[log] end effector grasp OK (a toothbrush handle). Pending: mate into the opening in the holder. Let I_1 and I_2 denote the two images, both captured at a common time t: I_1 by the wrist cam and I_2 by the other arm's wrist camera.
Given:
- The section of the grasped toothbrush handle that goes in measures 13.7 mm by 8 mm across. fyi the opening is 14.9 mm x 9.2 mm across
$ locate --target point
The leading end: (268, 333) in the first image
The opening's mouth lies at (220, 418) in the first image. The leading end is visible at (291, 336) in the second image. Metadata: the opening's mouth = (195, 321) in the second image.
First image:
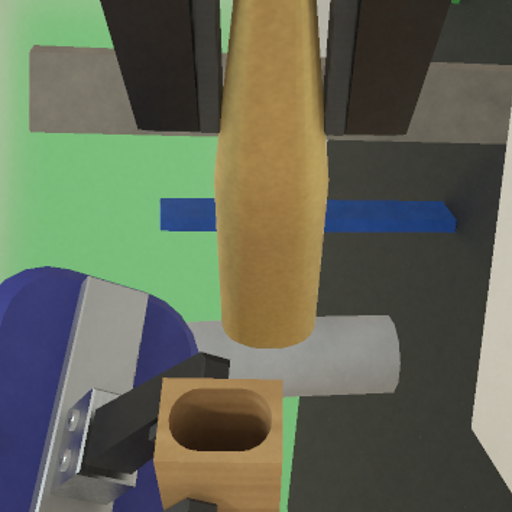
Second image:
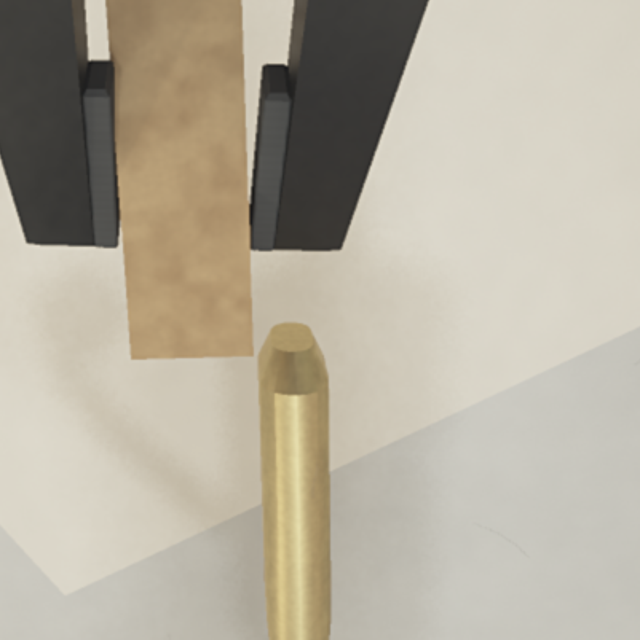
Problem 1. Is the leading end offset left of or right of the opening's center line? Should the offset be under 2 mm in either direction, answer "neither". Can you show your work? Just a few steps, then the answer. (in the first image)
Leading end at (268, 333), opening at (220, 418)
Gap along the axis ≈ 5.0 mm
Pushed straight in, it lands at (267, 350)
Its miss has a component of 48.5 px right
Scale that way ≈ 6.72 px/mm
Offset = 48.5 / 6.72 = 7.2 mm
So: Right
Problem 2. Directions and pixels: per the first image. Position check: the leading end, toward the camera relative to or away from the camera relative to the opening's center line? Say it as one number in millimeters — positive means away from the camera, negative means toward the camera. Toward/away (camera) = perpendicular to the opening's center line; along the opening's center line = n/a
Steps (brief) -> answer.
The first image: leading end at (268, 333), opening at (220, 418)
The second image: leading end at (291, 336), opening at (195, 321)
Let g be the gap along the axis, d the offset away from the first image's camera, and s the offset to the right in the first image
s ≈ 7.2 mm
In the first image it looks 11.1 mm out along the axis: 0.41 g + 0.91 d - 0.06 s = 11.1
In the second image it looks 2.2 mm out along the axis: 0.92 g + 0.04 d - 0.39 s = 2.2
Solving: g = 5.0 mm, d = 10.4 mm
So: +10.4
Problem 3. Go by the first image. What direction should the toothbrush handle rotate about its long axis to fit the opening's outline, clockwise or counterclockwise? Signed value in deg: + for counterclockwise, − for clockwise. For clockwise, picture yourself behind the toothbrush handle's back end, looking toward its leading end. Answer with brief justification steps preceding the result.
Across its leading end, its midline runs from (240, 333) to (295, 334)
Matched to the opening, that would run from (240, 333) to (295, 334)
So it's rolled about 0°
So: 0
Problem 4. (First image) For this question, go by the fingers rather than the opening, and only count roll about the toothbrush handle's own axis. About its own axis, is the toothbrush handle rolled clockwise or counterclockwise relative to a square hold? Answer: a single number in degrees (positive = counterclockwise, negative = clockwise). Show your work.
Across its leading end, its midline runs from (240, 333) to (295, 334)
Square in the fingers, that would run from (240, 333) to (295, 334)
So it's rolled about 0°
So: 0
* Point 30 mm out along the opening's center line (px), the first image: (213, 308)
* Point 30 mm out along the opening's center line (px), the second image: (207, 558)
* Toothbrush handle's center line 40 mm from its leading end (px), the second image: (297, 624)
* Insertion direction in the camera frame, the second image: [-0.05, -0.96, -0.26]
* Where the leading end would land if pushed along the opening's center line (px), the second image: (290, 296)
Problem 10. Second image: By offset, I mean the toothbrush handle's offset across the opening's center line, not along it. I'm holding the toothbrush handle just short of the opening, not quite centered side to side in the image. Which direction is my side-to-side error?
Rightward.
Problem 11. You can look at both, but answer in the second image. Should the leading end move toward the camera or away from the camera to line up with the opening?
Toward
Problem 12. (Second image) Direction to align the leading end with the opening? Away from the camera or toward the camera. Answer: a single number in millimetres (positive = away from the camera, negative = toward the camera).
-6.7
